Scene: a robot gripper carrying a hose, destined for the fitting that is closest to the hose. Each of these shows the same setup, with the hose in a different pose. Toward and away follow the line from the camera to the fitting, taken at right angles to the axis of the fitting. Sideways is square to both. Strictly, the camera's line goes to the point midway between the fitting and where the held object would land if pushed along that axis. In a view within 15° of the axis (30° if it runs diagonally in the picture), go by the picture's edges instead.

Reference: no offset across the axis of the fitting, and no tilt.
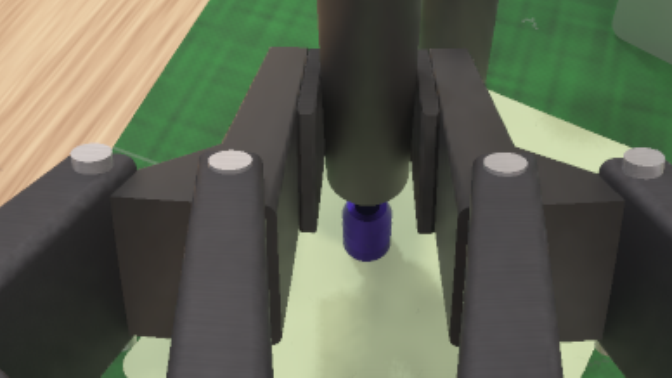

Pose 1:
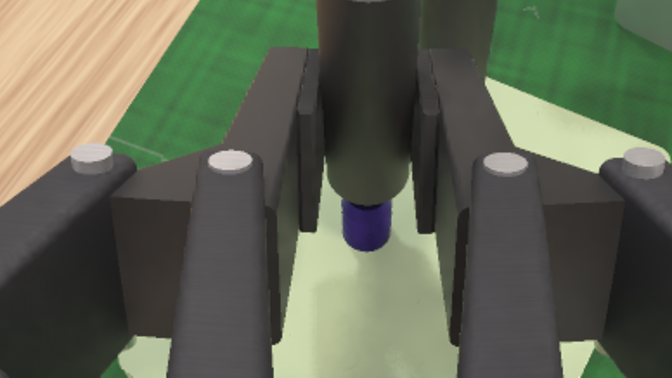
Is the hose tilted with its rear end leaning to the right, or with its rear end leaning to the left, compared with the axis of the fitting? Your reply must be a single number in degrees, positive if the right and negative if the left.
0

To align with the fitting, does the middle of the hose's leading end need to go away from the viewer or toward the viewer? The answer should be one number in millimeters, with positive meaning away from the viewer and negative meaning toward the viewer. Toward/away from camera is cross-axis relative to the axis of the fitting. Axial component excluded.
0.1
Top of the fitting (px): x=367, y=193

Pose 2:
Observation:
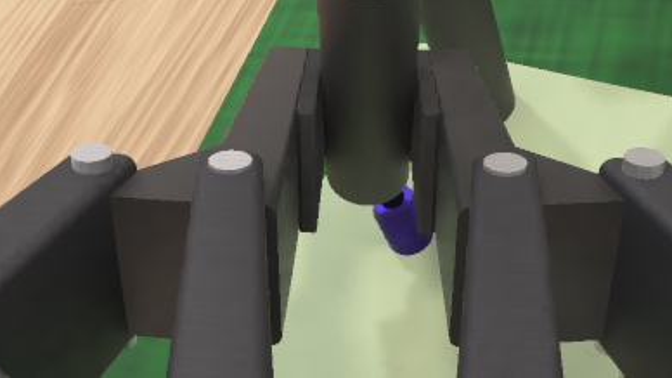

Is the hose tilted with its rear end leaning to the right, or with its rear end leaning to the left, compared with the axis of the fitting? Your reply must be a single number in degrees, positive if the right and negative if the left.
14

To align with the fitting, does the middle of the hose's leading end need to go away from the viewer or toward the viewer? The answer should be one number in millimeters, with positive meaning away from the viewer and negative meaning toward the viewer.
1.5
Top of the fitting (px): x=392, y=198

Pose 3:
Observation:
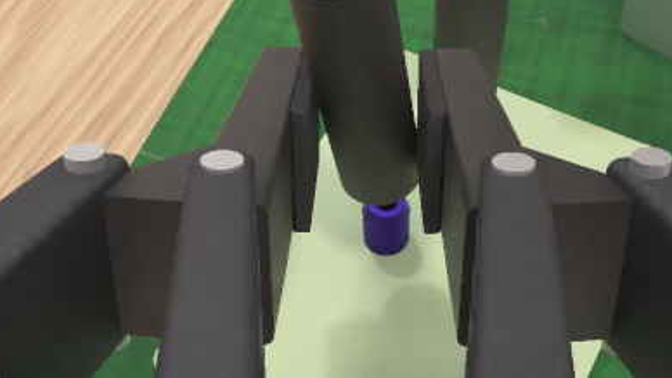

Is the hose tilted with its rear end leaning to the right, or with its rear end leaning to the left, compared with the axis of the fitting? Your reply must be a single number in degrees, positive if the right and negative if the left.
-7

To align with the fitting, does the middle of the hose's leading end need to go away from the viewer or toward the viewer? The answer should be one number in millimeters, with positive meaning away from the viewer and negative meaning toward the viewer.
4.1
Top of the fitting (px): x=386, y=200

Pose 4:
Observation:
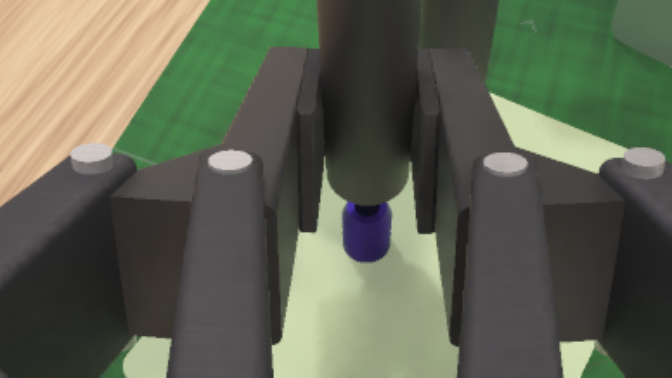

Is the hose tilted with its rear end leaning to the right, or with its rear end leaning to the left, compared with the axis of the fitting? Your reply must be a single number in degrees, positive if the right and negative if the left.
0

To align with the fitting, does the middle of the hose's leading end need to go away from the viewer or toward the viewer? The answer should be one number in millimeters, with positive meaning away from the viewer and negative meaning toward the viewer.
0.0
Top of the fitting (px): x=367, y=206

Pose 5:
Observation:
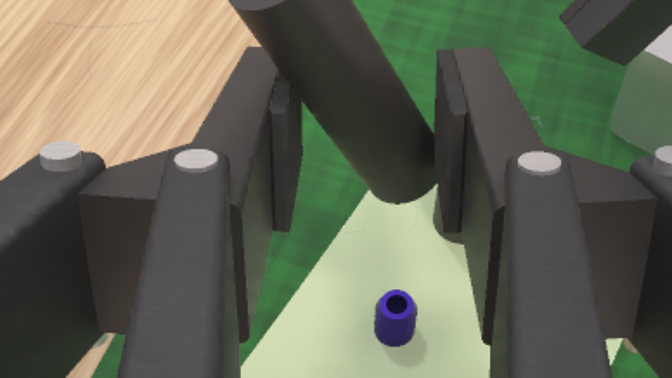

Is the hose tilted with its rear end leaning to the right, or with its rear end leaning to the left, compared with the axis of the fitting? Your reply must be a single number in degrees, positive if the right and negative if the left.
-23

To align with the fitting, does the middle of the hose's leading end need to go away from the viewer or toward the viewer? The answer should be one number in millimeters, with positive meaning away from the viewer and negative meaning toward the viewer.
-2.9
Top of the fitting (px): x=396, y=304

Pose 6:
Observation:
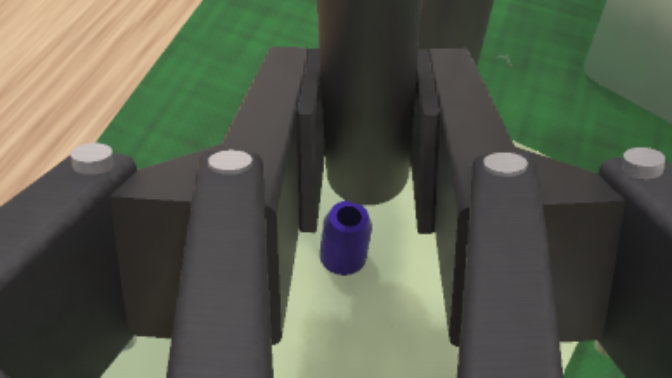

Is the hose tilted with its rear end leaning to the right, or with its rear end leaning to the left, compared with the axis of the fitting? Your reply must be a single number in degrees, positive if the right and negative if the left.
-5
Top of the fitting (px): x=349, y=216

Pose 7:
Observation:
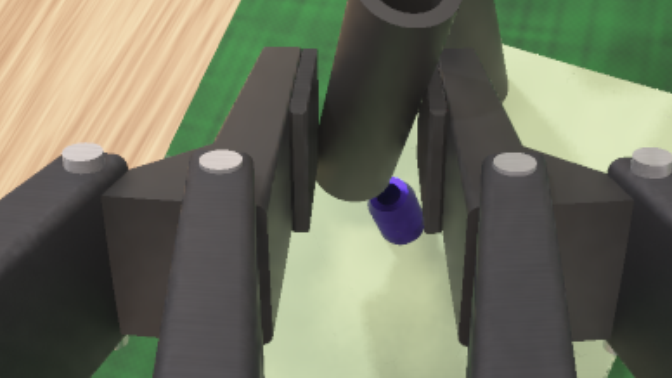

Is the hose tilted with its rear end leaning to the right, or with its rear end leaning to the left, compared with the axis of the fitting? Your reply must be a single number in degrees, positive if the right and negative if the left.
20
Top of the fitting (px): x=388, y=194
